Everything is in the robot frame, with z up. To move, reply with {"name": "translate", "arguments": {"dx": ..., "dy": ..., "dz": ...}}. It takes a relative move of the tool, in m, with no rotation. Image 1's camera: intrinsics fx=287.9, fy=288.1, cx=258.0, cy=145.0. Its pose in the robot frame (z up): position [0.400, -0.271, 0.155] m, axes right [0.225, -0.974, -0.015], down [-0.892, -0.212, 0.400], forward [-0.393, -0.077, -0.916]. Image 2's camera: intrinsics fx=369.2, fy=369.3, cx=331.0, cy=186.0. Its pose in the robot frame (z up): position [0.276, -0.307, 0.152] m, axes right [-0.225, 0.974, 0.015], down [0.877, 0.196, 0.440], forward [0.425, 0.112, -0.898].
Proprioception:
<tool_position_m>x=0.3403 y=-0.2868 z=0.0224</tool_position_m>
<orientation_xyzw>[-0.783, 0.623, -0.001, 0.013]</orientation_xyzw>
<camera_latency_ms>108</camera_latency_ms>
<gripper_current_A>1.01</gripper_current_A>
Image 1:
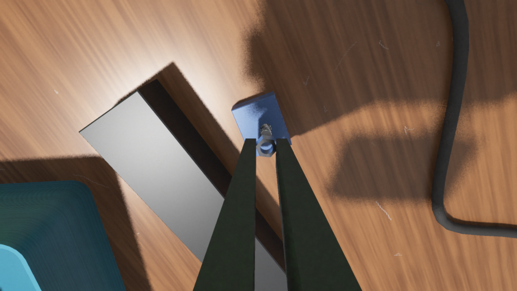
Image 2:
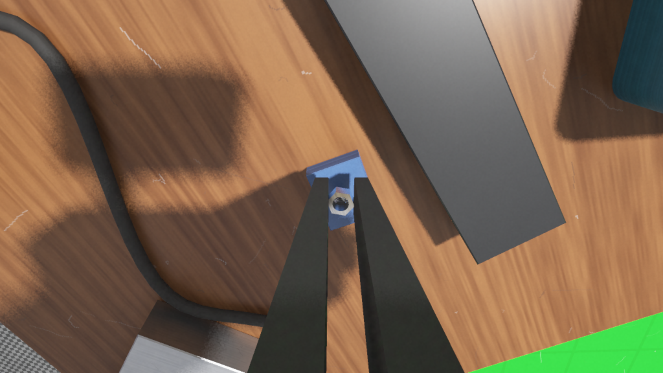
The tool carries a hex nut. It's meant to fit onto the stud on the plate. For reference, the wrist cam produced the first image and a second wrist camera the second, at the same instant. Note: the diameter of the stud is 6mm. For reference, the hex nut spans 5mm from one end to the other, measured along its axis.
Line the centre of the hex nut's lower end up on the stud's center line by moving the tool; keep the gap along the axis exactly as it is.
{"name": "translate", "arguments": {"dx": 0.0044, "dy": 0.0009, "dz": 0.0000}}
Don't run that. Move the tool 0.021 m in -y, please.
{"name": "translate", "arguments": {"dx": 0.0000, "dy": -0.0210, "dz": 0.0000}}
